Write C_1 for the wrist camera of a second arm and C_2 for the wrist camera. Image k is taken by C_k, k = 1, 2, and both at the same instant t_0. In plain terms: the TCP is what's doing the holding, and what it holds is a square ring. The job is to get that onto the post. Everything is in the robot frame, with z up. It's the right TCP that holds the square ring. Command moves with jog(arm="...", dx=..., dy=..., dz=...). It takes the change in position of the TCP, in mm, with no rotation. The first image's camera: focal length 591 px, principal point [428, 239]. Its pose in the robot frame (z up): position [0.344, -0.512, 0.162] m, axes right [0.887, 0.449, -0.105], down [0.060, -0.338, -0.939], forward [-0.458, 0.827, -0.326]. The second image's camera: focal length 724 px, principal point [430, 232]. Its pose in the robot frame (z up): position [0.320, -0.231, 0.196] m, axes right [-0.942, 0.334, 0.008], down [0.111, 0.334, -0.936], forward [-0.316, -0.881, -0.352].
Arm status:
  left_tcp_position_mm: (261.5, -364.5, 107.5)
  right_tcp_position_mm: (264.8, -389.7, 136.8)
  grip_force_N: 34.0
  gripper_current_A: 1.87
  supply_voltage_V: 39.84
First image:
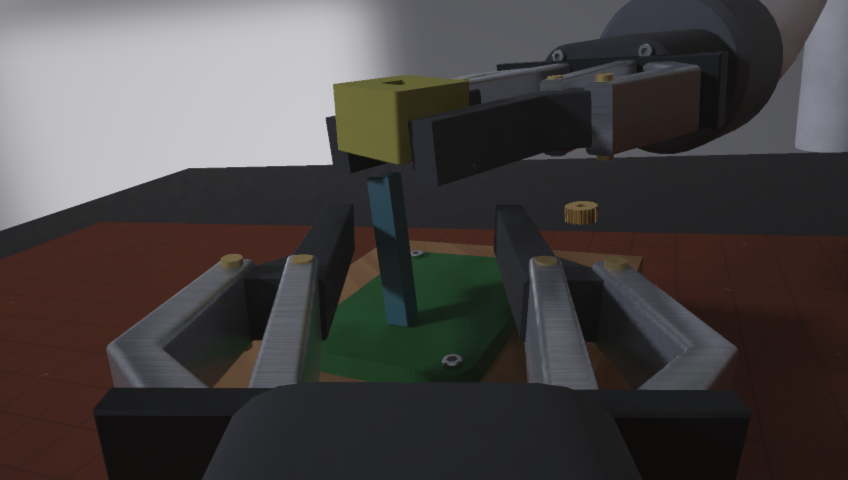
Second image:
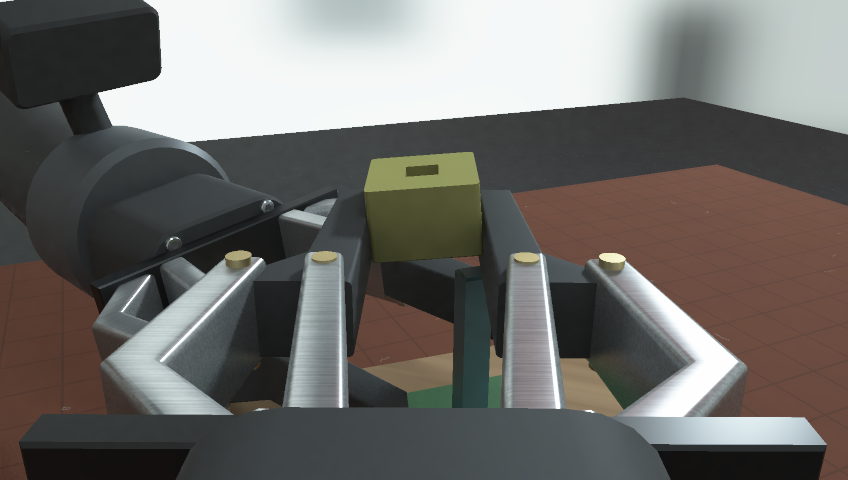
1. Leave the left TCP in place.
jog(arm="left", dx=0.0, dy=0.0, dz=0.0)
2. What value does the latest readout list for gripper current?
1.87 A
